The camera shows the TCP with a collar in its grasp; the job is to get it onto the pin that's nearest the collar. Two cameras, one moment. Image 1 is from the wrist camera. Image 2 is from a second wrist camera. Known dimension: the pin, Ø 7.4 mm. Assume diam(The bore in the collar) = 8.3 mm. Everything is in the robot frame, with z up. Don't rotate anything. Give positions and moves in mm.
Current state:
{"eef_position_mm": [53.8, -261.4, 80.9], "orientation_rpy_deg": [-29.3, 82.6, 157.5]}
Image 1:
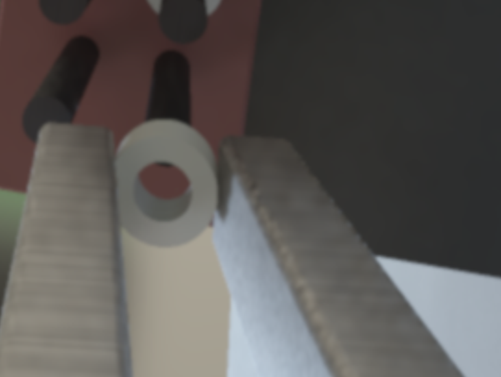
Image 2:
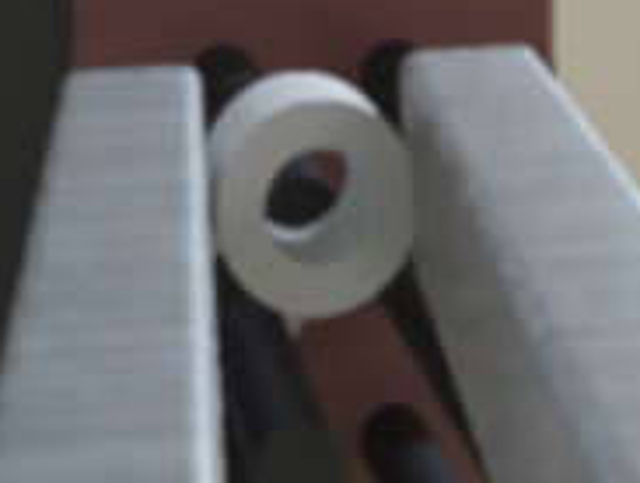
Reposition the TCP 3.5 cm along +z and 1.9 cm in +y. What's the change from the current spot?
[0.0, 19.0, 35.0]
